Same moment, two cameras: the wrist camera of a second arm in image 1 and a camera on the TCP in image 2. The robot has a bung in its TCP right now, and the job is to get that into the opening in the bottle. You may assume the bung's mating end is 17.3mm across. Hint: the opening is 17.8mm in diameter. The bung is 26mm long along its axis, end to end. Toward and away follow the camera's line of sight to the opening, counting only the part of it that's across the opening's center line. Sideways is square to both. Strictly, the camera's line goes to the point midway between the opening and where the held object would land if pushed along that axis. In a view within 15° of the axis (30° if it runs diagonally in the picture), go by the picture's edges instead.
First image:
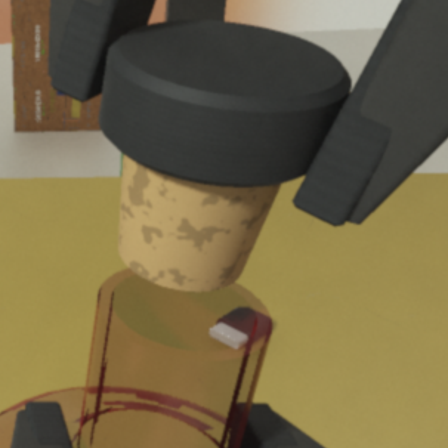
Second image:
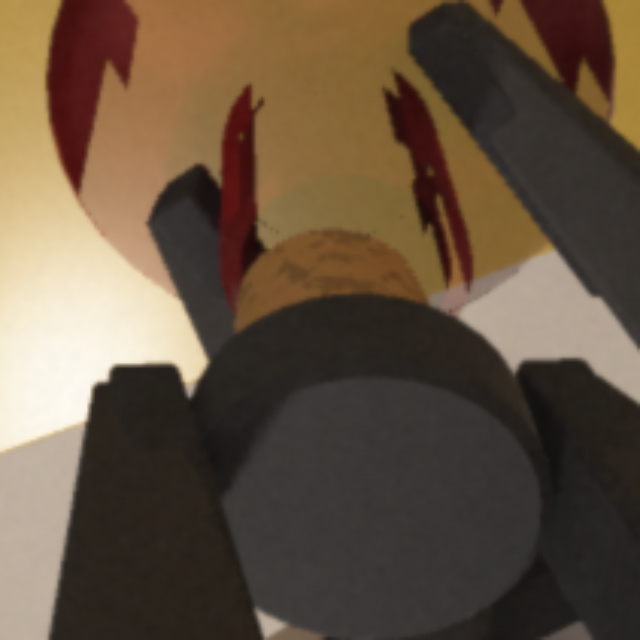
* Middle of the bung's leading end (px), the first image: [179, 254]
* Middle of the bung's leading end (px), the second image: [328, 307]
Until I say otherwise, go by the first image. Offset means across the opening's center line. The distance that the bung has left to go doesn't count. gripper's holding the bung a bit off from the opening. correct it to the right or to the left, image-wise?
to the right
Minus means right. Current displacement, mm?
2 mm
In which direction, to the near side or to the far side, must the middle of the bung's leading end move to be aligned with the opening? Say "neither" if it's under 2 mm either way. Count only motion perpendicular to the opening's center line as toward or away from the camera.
neither
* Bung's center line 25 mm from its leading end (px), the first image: [226, 59]
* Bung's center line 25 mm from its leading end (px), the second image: [367, 508]
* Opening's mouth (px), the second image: [344, 268]
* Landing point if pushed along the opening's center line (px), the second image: [324, 266]
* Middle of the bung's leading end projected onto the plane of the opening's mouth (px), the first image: [170, 302]
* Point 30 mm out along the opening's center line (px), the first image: [230, 76]
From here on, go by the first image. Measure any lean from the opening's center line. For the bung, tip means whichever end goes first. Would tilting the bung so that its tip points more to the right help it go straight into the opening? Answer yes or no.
yes
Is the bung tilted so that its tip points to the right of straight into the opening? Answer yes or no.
no
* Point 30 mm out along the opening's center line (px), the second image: [373, 474]
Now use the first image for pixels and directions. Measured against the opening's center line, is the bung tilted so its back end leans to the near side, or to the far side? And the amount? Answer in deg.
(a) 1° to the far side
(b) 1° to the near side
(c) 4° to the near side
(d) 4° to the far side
c
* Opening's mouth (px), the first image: [182, 307]
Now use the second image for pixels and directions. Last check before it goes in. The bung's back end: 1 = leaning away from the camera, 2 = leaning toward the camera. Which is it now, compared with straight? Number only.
1
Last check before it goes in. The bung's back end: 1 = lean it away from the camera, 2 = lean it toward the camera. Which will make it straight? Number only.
2
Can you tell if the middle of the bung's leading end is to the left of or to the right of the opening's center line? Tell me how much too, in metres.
Left, 0.002 m
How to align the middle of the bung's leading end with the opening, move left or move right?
Right
